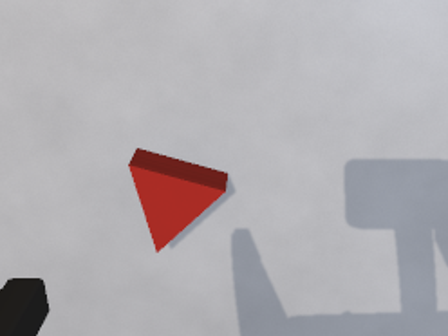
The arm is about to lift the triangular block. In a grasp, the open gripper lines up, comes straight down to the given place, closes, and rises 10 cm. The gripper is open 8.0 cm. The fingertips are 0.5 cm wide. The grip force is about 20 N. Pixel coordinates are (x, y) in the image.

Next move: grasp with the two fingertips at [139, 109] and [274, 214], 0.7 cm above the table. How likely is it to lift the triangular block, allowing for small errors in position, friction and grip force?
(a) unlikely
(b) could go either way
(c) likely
b
